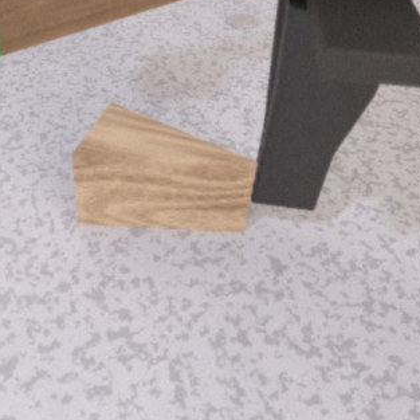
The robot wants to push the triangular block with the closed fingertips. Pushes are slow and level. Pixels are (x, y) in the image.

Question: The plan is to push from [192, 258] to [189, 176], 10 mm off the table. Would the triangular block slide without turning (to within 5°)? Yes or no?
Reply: No
